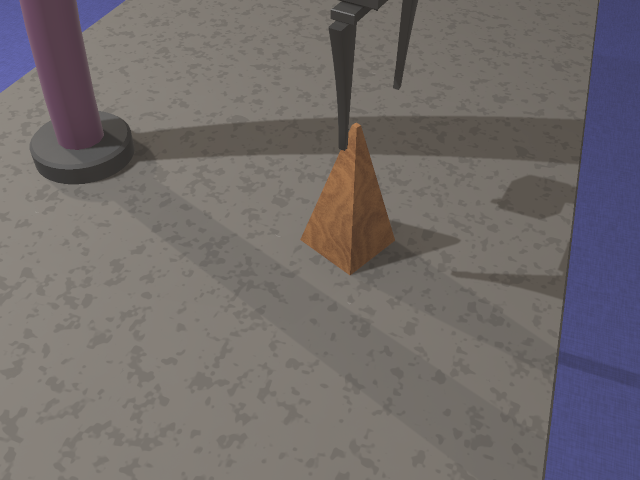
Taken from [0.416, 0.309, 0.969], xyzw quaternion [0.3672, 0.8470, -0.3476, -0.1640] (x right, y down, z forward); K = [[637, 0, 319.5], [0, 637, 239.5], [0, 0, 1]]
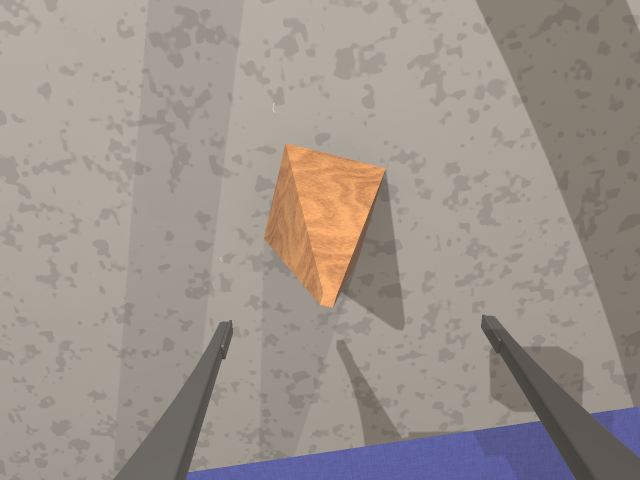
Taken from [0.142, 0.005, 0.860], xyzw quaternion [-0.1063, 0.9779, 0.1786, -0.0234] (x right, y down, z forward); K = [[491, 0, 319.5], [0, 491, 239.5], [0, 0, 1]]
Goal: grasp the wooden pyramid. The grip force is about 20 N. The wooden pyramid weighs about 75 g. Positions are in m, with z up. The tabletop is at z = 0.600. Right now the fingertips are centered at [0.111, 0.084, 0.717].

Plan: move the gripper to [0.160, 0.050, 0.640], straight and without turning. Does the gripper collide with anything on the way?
No.

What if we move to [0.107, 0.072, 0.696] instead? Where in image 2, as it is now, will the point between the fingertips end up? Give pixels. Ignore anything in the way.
[370, 267]

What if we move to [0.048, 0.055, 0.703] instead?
[548, 265]
